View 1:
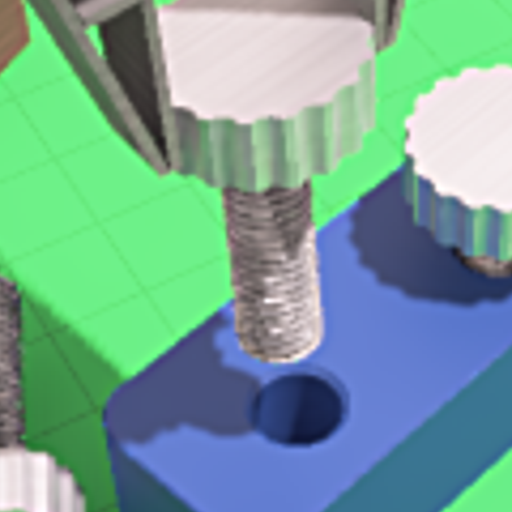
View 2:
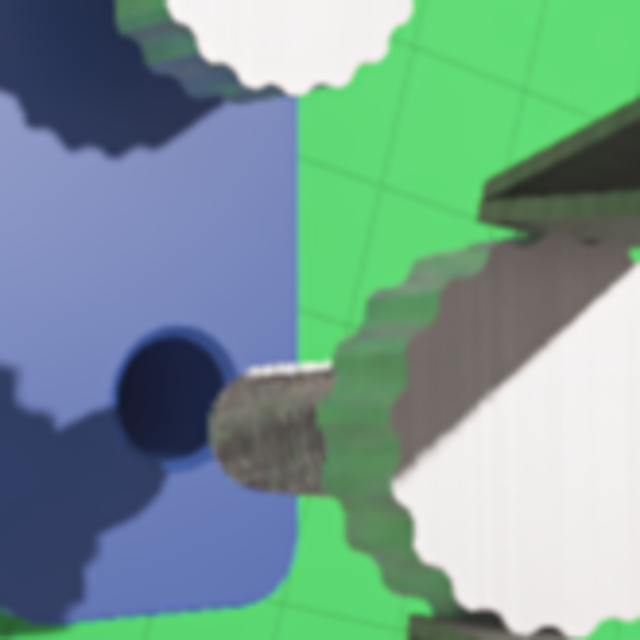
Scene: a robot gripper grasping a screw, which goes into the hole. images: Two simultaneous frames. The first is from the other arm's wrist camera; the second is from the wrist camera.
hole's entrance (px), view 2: [177, 399]
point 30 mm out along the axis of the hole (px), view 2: [334, 413]
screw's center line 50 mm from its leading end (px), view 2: [568, 434]
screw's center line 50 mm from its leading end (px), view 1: [253, 44]
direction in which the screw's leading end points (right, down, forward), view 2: [-0.35, -0.05, 0.93]
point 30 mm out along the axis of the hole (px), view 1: [290, 271]
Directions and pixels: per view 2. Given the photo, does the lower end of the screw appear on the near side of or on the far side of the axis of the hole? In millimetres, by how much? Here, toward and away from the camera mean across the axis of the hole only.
0 mm
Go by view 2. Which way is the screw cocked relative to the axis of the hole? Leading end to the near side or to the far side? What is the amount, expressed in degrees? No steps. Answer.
far side, 5°
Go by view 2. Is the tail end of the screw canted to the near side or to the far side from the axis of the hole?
near side
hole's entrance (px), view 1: [297, 404]
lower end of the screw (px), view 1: [279, 334]
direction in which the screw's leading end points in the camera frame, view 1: [0.07, 0.71, 0.70]
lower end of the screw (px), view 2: [263, 430]
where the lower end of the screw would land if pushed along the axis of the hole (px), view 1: [284, 412]
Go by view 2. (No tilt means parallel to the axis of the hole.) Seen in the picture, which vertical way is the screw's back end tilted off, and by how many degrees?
Up, 2°
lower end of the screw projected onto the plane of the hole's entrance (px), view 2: [173, 420]
